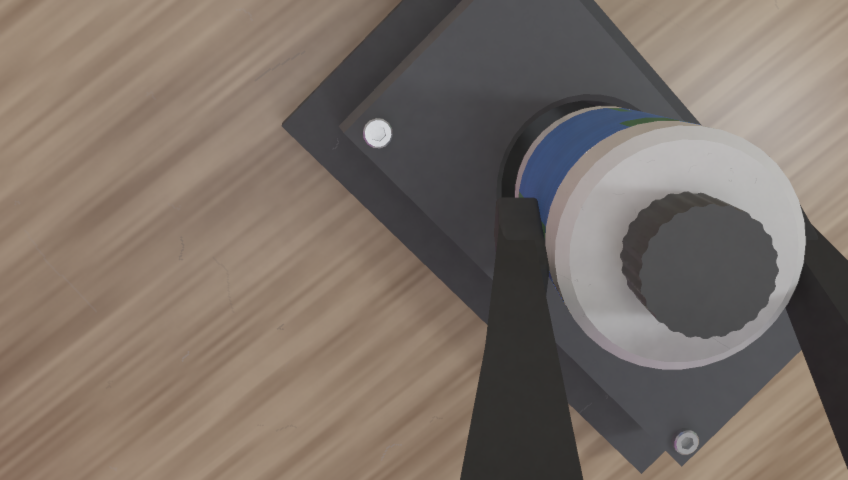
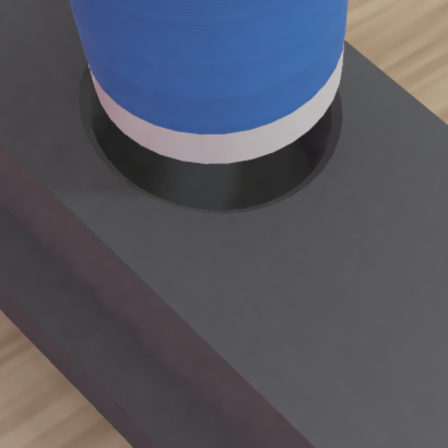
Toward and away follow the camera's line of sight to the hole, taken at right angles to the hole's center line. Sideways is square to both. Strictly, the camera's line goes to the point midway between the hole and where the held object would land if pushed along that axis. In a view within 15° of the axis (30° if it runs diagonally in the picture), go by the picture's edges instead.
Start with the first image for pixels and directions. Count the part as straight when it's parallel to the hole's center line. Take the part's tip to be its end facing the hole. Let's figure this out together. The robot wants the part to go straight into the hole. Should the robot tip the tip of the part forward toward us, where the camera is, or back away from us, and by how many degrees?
Forward toward us, 7.7 degrees.
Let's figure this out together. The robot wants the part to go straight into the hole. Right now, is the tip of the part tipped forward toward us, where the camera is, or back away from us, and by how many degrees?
Back away from us, 7.7 degrees.
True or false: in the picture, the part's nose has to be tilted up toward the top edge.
False
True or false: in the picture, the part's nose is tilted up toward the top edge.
True
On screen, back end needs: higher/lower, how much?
Higher, 3.7°
